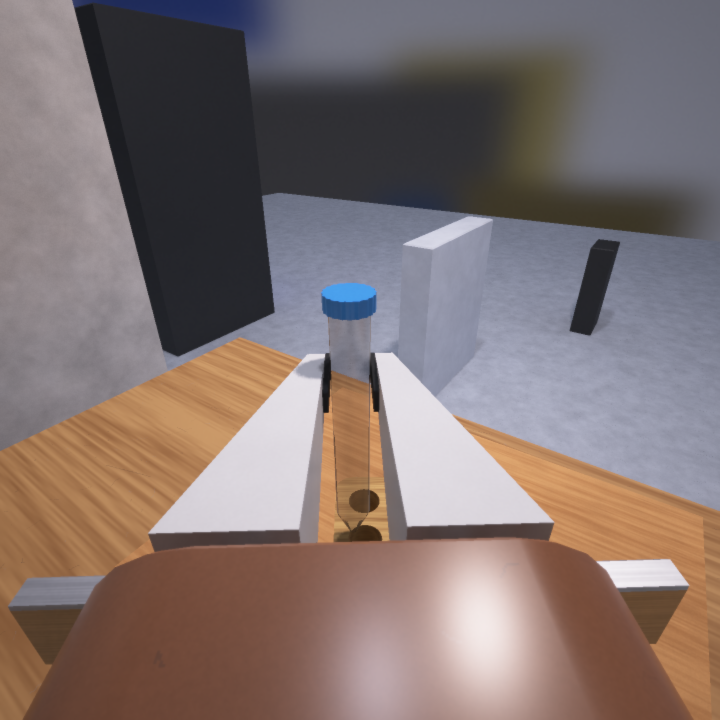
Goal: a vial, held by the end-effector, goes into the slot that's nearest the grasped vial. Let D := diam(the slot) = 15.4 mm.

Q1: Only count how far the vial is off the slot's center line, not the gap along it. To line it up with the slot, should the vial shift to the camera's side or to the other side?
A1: the camera's side
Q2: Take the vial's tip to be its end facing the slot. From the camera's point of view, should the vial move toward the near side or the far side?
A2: Toward the near side.
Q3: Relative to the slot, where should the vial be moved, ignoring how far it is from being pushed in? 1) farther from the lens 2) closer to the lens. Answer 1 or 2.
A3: 2
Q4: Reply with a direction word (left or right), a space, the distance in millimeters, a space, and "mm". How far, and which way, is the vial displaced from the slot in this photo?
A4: left 5.4 mm
